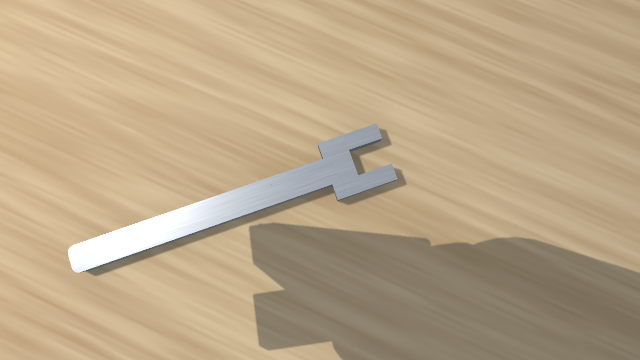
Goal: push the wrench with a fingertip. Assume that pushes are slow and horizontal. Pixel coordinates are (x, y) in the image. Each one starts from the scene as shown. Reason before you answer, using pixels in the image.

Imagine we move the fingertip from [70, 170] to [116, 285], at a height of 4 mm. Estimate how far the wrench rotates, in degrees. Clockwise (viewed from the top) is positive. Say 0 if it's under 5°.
Center of mass: [246, 200]
Looking along the push, its line passes 71 mm right of the center of mass.
Pushing on the right turns it counterclockwise.
Answer: -18

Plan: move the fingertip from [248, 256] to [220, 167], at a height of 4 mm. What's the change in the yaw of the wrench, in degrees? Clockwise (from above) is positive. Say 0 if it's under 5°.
Center of mass: [246, 200]
Looking along the push, its line passes 7 mm left of the center of mass.
Pushing on the left turns it clockwise.
Answer: 22

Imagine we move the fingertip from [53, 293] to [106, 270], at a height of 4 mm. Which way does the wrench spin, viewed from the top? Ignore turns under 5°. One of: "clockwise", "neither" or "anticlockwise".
Center of mass: [246, 200]
Looking along the push, its line passes 3 mm right of the center of mass.
That leaves almost no lever to turn it.
Answer: neither

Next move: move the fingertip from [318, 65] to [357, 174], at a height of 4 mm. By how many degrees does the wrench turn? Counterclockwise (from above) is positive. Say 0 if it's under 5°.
Center of mass: [246, 200]
Looking along the push, its line passes 55 mm left of the center of mass.
Pushing on the left turns it clockwise.
Answer: -17

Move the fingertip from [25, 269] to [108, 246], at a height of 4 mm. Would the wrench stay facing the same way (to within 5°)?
Center of mass: [246, 200]
Looking along the push, its line passes 4 mm right of the center of mass.
That leaves almost no lever to turn it.
Answer: Yes
